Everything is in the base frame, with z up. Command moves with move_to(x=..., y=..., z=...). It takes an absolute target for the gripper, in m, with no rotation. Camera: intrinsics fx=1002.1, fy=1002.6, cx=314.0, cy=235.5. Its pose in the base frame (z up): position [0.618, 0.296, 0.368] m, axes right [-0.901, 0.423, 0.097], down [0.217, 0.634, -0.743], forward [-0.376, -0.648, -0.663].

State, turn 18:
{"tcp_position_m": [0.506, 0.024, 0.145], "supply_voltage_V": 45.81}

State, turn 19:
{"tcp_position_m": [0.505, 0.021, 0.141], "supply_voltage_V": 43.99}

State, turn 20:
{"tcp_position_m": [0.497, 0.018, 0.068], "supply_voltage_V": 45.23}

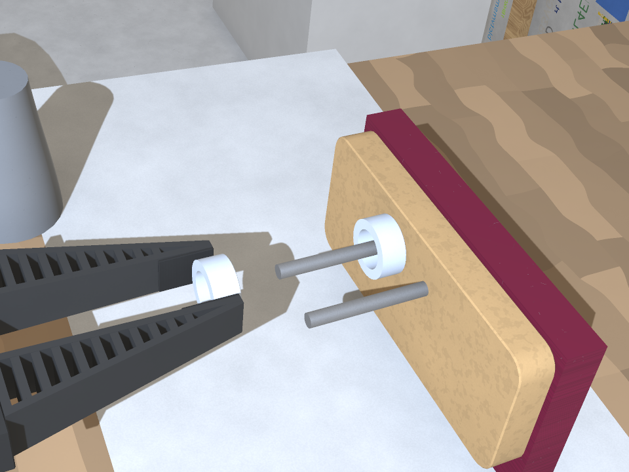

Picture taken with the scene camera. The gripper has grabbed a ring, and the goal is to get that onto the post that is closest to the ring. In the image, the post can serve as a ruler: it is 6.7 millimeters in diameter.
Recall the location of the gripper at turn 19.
[0.505, 0.021, 0.141]
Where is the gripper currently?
[0.497, 0.018, 0.068]
